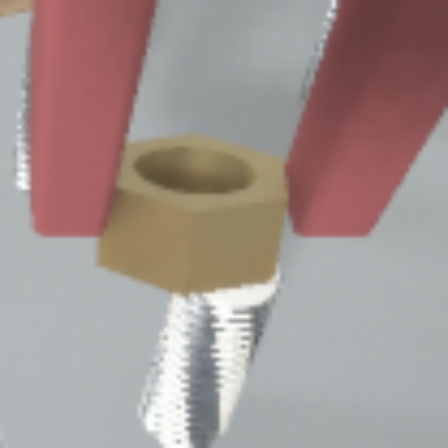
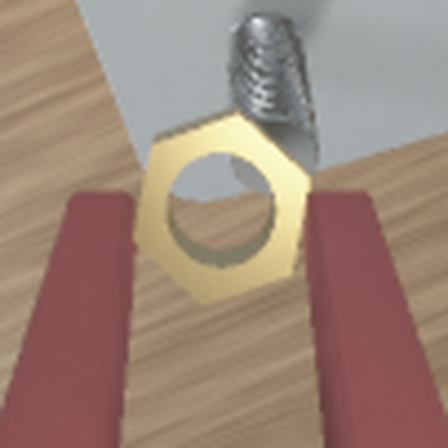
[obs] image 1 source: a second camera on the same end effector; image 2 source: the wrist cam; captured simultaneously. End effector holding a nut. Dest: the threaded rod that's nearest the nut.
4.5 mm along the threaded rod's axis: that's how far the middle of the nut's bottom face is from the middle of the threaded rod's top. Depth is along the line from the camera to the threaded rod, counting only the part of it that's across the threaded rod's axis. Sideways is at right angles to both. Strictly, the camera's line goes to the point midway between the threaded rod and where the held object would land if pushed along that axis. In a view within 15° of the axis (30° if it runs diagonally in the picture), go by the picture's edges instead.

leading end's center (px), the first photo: (183, 253)
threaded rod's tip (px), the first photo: (232, 271)
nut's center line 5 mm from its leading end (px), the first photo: (190, 205)
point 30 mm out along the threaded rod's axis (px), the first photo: (315, 29)
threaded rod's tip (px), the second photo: (274, 157)
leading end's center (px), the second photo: (220, 194)
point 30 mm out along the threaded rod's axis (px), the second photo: (290, 348)
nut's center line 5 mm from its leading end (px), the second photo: (221, 203)
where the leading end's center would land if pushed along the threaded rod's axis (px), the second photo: (220, 170)
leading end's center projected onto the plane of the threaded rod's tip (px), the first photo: (175, 283)
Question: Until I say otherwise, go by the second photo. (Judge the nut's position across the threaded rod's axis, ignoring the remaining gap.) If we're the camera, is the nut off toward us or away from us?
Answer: away from us
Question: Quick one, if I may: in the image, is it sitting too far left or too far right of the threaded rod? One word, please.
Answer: left
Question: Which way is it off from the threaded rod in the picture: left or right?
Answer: Left
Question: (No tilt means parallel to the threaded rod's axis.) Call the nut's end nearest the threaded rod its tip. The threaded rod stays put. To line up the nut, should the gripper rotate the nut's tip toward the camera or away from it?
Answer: Rotate the tip 23° toward the camera.
